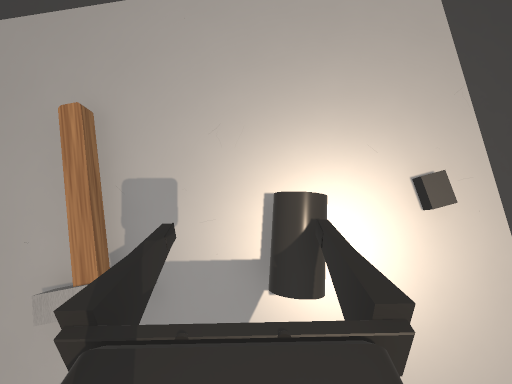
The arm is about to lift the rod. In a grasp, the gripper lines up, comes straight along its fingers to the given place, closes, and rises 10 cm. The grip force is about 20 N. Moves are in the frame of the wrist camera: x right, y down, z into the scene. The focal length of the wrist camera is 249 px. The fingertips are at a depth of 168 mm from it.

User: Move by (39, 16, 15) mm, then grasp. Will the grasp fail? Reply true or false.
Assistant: false
